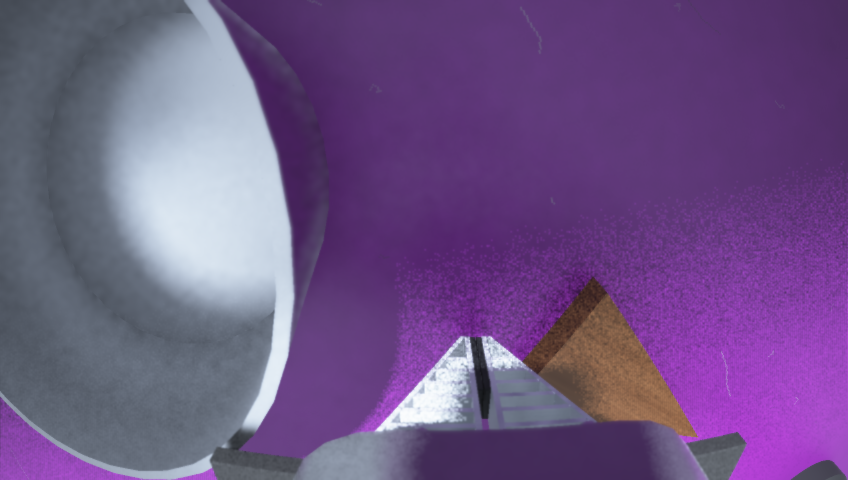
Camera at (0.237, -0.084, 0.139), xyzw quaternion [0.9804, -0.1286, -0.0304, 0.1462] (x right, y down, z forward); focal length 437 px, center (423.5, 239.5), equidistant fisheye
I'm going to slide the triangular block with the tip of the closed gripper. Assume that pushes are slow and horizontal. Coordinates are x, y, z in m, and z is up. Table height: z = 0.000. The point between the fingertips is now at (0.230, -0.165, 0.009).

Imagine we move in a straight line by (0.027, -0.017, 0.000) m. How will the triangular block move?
It slides along with almost no turn.

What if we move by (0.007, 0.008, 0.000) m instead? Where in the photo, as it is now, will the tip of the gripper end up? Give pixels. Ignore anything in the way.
(490, 327)
